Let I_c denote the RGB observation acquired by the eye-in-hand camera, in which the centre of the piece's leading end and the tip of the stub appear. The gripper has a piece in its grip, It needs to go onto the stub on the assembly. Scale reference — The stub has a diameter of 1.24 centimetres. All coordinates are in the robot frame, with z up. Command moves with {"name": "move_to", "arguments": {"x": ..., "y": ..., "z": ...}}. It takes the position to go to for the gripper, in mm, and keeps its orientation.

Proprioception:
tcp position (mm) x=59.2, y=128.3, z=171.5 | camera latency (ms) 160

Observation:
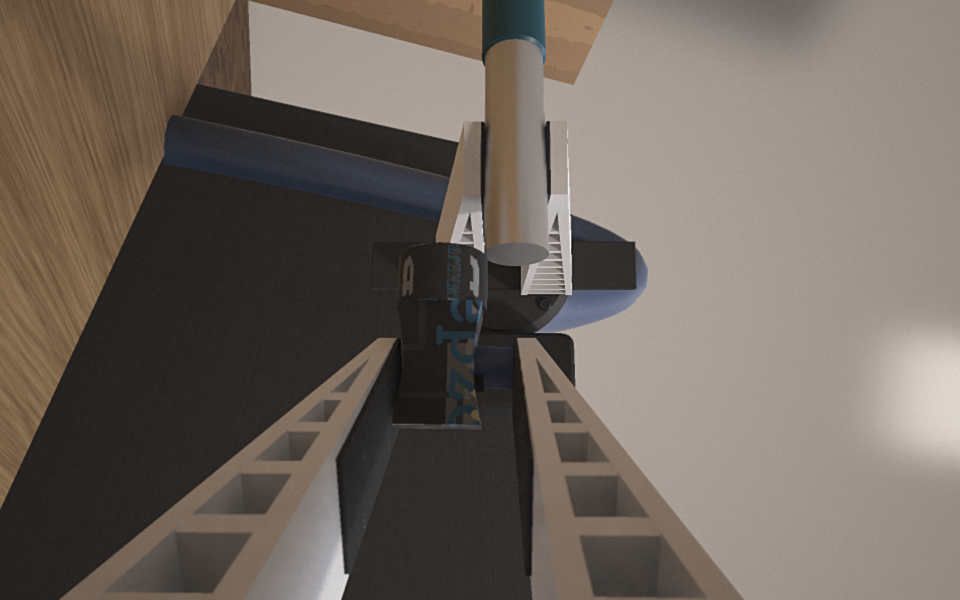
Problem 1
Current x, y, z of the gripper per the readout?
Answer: x=59.2, y=128.3, z=171.5

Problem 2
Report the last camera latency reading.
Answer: 160 ms
